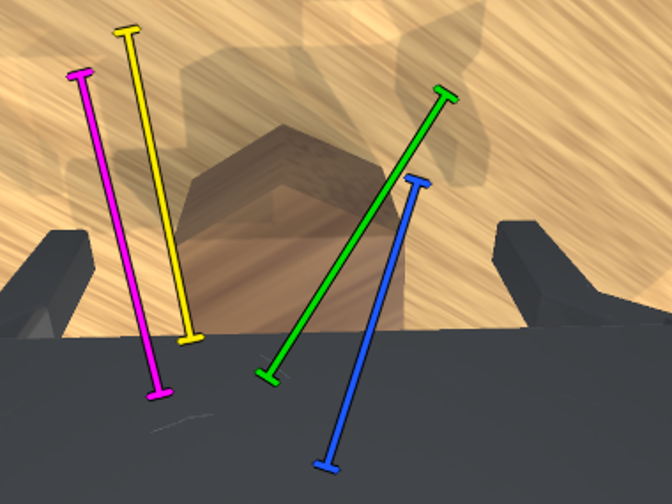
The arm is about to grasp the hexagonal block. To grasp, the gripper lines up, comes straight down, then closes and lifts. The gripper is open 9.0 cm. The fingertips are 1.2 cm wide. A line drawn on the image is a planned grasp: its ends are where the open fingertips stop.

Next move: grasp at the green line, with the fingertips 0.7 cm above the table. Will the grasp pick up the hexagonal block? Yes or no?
Yes
